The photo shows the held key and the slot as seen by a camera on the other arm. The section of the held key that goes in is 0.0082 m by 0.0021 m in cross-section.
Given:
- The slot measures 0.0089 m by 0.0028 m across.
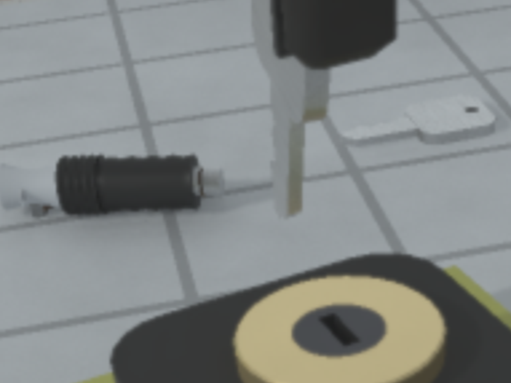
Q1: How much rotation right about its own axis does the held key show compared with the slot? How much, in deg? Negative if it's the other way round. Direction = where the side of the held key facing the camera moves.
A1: -6
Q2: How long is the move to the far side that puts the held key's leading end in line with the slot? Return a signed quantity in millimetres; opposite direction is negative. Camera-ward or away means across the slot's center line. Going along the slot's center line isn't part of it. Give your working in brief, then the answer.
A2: Lower end at (284, 212), slot at (339, 329)
Gap along the axis ≈ 17.9 mm
Pushed straight in, it lands at (294, 322)
Its miss has a component of 10.7 px to the far side
Scale that way ≈ 3.67 px/mm
Offset = 10.7 / 3.67 = 2.9 mm
Answer: -2.9
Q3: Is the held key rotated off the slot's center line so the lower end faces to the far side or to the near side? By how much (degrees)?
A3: Far side, 12°
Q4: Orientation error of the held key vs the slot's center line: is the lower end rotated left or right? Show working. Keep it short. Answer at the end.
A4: Lower end at (284, 212)
20 mm back along its center line: (287, 83)
If it were straight, that would be at (270, 67)
The difference has a component of 16.5 px right
At about 7.92 px/mm, that's 16.5 / 7.92 = 2.1 mm
Its rear end leans asin(2.1 / 20) = 6° that way, so its lower end points left
Answer: Left
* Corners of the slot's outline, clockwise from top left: (317, 318), (334, 313), (361, 341), (344, 347)
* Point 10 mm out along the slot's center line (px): (335, 269)
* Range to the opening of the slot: 17.4 cm
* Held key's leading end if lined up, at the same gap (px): (331, 218)
